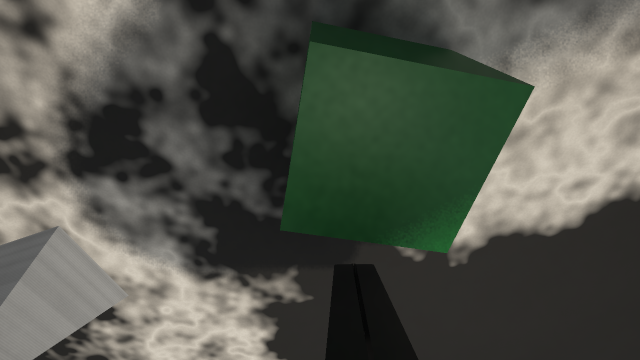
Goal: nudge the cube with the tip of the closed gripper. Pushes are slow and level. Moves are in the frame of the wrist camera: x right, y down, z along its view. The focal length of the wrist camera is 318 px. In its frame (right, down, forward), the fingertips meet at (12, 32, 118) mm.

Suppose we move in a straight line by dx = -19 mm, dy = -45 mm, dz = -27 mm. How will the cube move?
It slides, and turns clockwise by about 35° (seen from above).

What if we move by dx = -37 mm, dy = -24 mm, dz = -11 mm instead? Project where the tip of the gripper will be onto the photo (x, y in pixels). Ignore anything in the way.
(247, 203)

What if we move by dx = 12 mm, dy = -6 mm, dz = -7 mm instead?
(391, 256)

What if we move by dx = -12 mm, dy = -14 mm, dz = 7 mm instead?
(319, 225)
